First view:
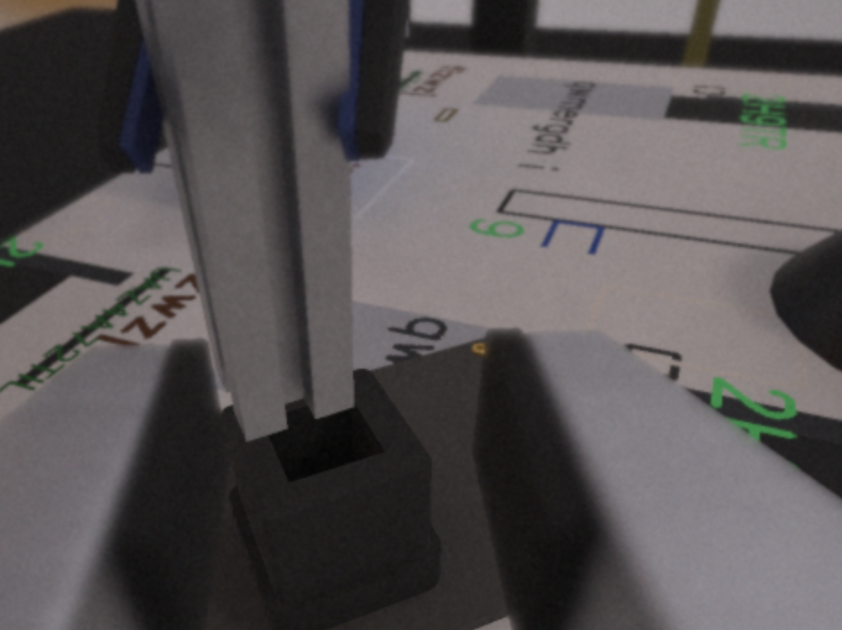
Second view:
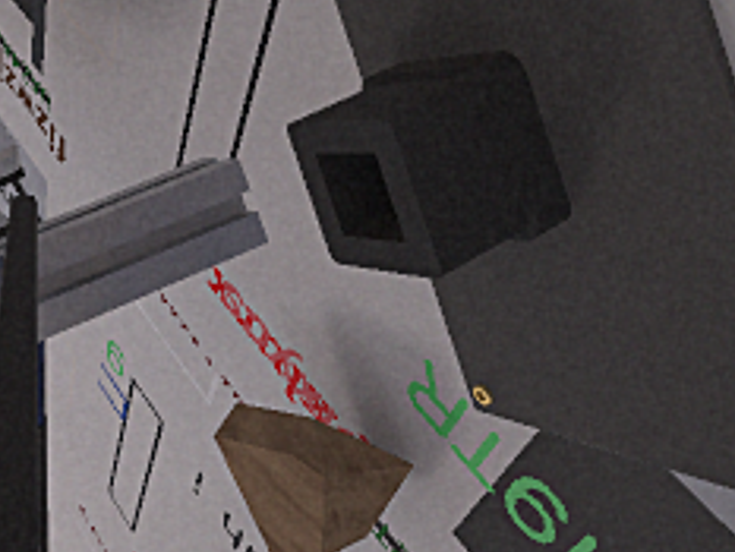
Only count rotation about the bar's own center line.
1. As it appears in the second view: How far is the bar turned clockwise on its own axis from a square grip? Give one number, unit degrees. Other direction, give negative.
-31

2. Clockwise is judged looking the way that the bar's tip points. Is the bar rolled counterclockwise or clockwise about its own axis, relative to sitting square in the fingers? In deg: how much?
counterclockwise, 31°

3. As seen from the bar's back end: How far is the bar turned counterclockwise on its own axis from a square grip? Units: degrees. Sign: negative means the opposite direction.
+31

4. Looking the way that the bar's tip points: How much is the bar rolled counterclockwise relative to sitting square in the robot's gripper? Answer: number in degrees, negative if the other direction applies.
+31
